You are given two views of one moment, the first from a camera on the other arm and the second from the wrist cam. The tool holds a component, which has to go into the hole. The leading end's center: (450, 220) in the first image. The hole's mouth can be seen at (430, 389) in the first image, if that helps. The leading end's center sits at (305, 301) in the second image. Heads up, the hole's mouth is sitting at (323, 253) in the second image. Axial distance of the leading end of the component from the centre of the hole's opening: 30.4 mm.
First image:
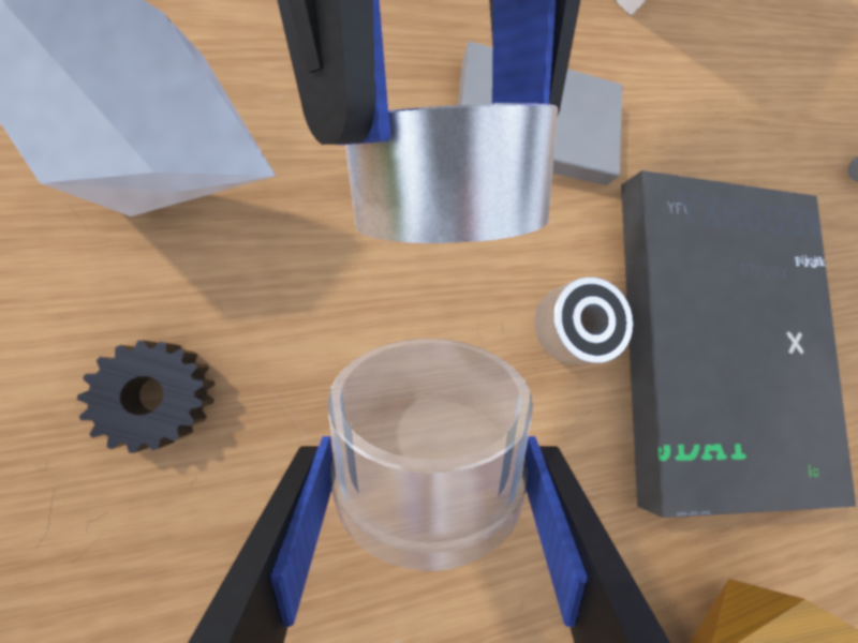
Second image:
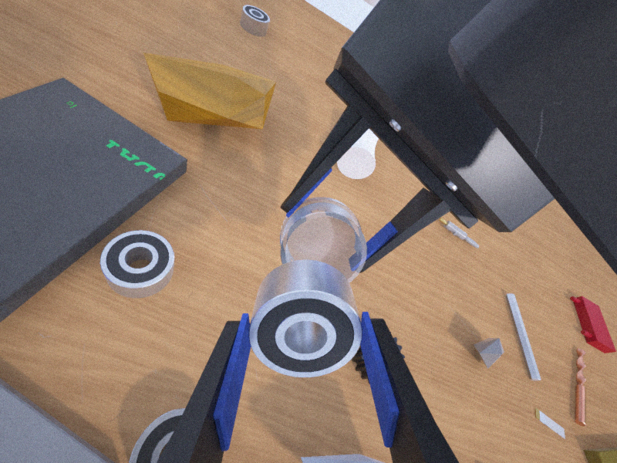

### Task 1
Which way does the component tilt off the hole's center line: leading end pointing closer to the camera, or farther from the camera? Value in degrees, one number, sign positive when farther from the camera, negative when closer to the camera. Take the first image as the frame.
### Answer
-4

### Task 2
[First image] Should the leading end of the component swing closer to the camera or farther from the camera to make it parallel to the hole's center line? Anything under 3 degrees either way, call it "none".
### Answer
farther

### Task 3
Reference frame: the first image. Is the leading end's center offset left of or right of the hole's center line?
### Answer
right

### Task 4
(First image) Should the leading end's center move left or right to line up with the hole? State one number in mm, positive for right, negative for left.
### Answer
-2.9

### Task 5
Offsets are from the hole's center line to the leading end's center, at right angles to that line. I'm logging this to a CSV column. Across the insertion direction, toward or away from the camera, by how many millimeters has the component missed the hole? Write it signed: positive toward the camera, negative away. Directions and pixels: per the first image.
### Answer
-9.6
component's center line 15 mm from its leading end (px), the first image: (448, 126)
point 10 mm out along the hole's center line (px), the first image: (431, 345)
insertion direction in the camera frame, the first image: [-0.01, 0.88, 0.48]
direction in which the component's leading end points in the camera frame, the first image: [0.05, 0.91, 0.42]
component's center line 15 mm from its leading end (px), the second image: (305, 333)
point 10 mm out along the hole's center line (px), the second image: (325, 263)
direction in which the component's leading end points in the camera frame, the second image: [-0.02, -0.40, 0.92]
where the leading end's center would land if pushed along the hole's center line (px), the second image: (304, 264)
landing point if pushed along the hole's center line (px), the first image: (445, 361)
